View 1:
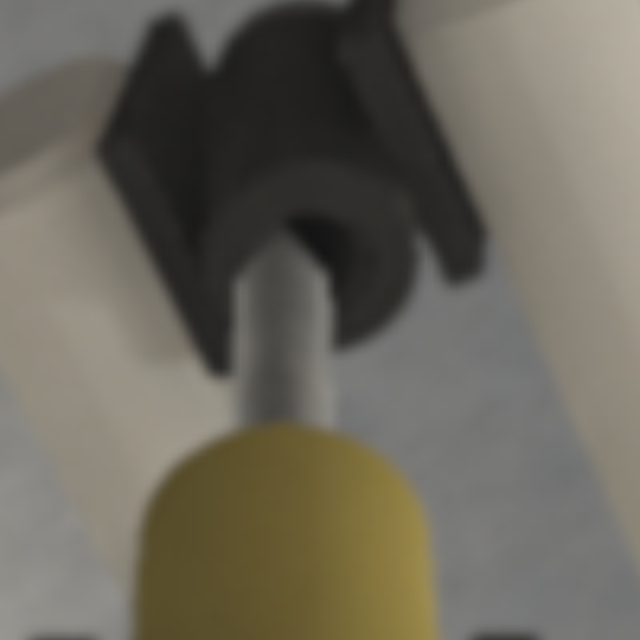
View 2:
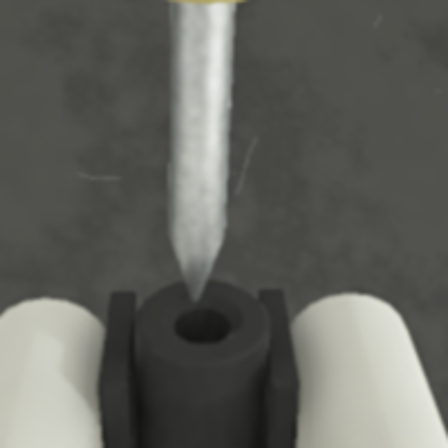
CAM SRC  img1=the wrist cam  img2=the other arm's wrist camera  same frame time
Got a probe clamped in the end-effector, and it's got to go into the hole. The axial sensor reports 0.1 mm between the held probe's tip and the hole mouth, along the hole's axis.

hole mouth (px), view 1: (311, 263)
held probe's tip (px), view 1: (281, 232)
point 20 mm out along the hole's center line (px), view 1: (317, 462)
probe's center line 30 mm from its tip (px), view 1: (283, 549)
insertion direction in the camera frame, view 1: [-0.02, -0.53, 0.85]
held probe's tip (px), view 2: (194, 298)
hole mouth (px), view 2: (202, 317)
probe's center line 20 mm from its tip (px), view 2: (200, 87)
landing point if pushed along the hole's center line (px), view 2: (194, 300)
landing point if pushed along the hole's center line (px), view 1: (281, 231)
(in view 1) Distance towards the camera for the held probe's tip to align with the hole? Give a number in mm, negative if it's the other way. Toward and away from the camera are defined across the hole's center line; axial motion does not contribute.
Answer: -1.9
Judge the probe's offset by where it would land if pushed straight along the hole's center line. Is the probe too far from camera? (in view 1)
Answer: No
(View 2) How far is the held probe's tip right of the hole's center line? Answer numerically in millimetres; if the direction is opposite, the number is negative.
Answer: -0.7
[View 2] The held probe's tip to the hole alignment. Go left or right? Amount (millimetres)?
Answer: right, 0.7 mm
